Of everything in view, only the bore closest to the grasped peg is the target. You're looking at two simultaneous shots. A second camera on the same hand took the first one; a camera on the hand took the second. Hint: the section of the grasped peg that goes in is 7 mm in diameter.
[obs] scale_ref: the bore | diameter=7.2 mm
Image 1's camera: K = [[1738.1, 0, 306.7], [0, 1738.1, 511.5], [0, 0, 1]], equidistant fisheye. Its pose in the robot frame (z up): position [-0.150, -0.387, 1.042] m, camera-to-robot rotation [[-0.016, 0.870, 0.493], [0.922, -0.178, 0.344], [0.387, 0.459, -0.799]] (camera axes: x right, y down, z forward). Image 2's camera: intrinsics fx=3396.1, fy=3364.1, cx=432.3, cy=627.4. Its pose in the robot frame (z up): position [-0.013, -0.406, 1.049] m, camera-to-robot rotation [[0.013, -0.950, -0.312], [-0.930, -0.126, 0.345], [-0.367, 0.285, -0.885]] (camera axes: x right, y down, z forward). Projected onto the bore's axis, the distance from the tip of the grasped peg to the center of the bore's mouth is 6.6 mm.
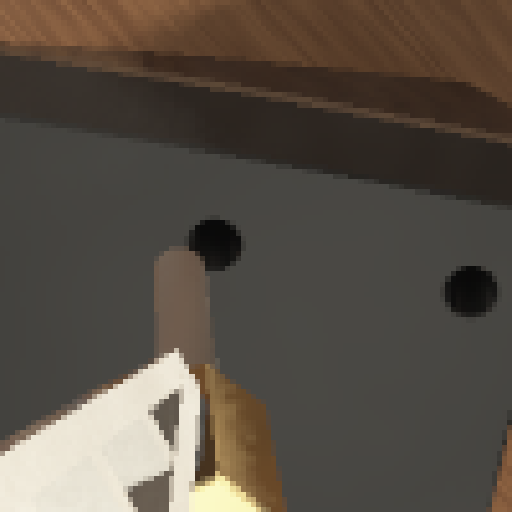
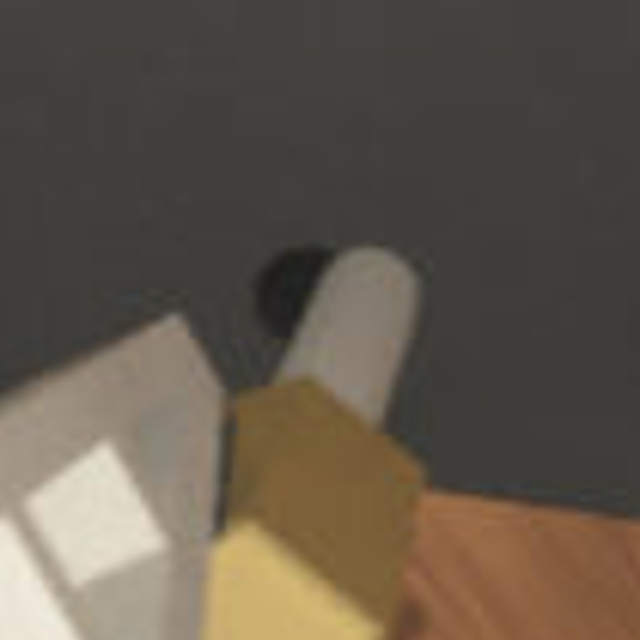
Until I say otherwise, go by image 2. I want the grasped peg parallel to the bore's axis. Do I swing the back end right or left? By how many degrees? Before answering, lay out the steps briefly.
Tip at [368, 297]
50 mm back along its center line: [284, 513]
If it were straight, that would be at [405, 556]
The difference has a component of 115.6 px left
At about 17.99 px/mm, that's 115.6 / 17.99 = 6.4 mm
Its back end leans asin(6.4 / 50) = 7° that way, so its tip points right
Answer: right, 7°
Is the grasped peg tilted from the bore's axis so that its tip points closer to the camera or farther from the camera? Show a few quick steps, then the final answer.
Tip at [368, 297]
50 mm back along its center line: [284, 513]
If it were straight, that would be at [405, 556]
The difference has a component of 52.7 px closer to the camera
At about 16.65 px/mm, that's 52.7 / 16.65 = 3.2 mm
Its back end leans asin(3.2 / 50) = 4° that way, so its tip points farther from the camera
Answer: farther
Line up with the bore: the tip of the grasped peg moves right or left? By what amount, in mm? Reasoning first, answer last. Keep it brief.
Tip at [368, 297], bore at [305, 298]
Gap along the axis ≈ 6.6 mm
Pushed straight in, it lands at [364, 271]
Its miss has a component of 61.5 px right
Scale that way ≈ 14.06 px/mm
Offset = 61.5 / 14.06 = 4.4 mm
Answer: left, 4.4 mm
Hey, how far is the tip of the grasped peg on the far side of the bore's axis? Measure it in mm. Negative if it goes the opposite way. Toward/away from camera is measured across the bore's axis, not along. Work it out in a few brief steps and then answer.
Image 2: tip at [368, 297], bore at [305, 298]
Image 1: tip at [179, 272], bore at [214, 245]
Let g be the gap along the axis, d the offset away from image 2's camera, and s the offset to the right in image 2
s ≈ 4.4 mm
In image 2 it looks 0.3 mm out along the axis: 0.29 g + 0.96 d - 0.03 s = 0.3
In image 1 it looks 4.9 mm out along the axis: 0.3 g - 0.88 d + 0.37 s = 4.9
Solving: g = 6.5 mm, d = -1.5 mm
Answer: -1.5
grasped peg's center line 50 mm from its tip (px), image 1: [193, 431]
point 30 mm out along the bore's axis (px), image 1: [192, 314]
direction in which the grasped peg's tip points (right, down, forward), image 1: [-0.10, -0.47, 0.88]
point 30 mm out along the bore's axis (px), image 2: [317, 435]
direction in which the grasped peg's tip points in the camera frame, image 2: [0.08, -0.33, 0.94]
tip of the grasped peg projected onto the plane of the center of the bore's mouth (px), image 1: [184, 258]
